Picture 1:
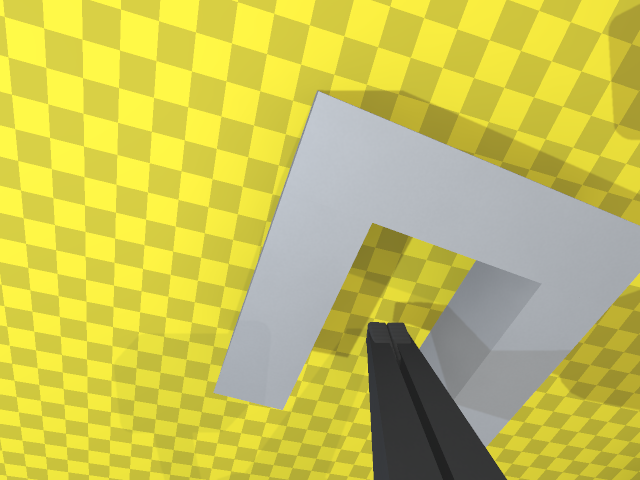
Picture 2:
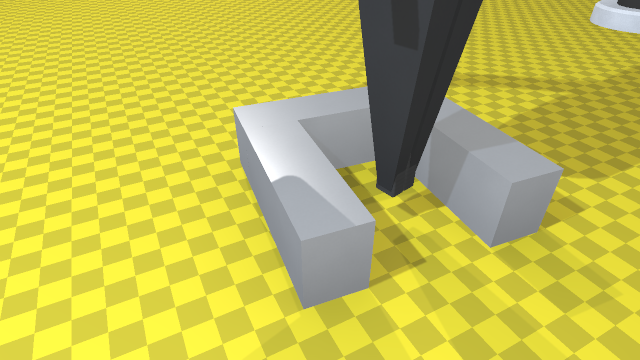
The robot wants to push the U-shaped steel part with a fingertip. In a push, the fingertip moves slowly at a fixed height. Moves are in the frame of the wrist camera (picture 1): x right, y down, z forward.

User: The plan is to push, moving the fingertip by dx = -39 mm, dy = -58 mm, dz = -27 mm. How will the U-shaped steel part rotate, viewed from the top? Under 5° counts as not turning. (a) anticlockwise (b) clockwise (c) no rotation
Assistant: b
